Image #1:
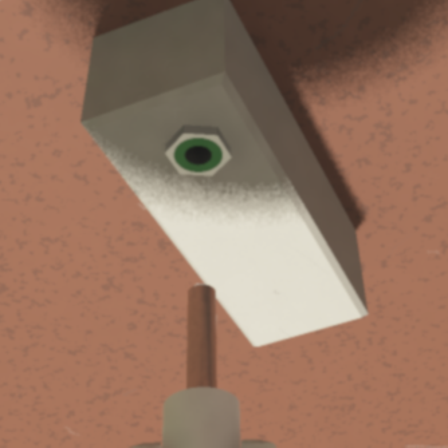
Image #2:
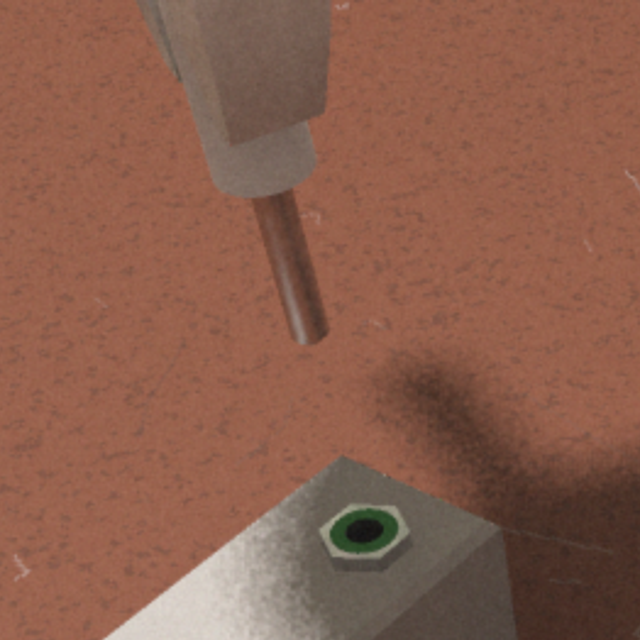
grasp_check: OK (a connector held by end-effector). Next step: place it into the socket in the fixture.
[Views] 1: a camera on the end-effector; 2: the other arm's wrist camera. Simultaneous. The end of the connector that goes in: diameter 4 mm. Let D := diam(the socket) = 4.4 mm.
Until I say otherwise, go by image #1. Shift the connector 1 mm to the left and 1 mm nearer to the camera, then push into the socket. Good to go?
No. Swing the connector's rear end 2.7 degrees nearer to the camera, pivoting on its tip. Then make that move, and push it straight in.
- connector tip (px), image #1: (201, 288)
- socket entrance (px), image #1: (198, 155)
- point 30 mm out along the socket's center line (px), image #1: (196, 308)
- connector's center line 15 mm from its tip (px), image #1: (201, 384)
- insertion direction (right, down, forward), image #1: [-0.06, -0.68, 0.73]
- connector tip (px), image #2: (311, 337)
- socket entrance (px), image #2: (364, 531)
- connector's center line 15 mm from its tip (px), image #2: (272, 198)
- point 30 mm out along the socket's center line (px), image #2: (311, 292)
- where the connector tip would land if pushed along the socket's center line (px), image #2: (357, 538)
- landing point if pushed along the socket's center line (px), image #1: (203, 160)
